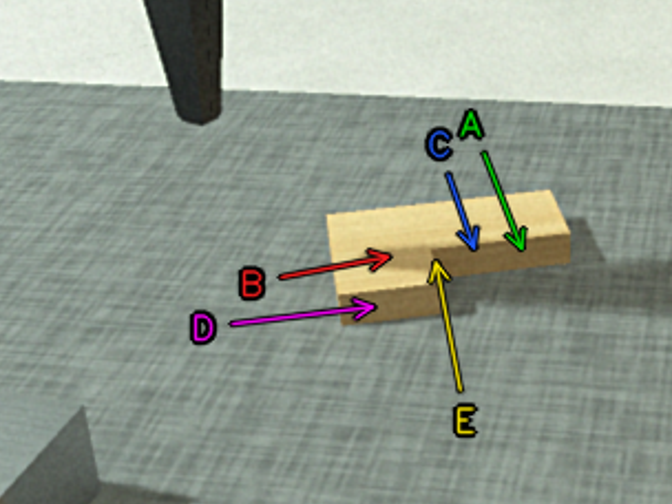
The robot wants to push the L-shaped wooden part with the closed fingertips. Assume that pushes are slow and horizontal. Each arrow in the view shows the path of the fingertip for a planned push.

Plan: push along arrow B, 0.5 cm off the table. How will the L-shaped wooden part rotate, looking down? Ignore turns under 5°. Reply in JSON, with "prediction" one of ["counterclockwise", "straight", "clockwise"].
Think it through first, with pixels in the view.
The push goes from [281, 277] to [388, 257].
In the view, it goes mostly right.
The center of mass is at [434, 248].
The push's line passes through the center of mass.
Pushing right, through the center of mass, slides it with almost no turn.
Answer: {"prediction": "straight"}
